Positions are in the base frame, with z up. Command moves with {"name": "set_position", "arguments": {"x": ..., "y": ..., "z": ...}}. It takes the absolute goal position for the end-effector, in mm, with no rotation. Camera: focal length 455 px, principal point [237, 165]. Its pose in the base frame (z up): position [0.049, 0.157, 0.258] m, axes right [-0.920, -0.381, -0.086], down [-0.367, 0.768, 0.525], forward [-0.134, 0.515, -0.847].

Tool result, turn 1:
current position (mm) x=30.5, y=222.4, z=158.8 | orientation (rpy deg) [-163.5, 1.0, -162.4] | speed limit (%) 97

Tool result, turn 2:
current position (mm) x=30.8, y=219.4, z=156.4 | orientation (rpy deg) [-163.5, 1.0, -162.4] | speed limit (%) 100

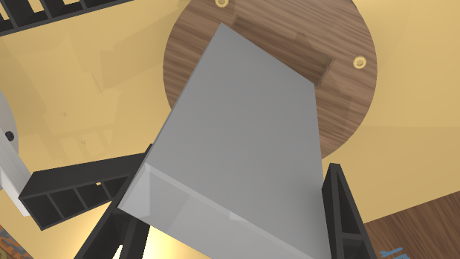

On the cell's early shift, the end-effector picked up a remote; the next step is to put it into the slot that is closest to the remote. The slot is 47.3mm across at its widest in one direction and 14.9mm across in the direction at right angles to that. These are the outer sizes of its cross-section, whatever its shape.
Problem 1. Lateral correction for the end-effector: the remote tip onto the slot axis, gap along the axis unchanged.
{"name": "set_position", "arguments": {"x": 23.3, "y": 217.0, "z": 156.4}}

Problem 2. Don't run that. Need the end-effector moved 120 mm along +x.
{"name": "set_position", "arguments": {"x": 150.8, "y": 219.4, "z": 156.4}}
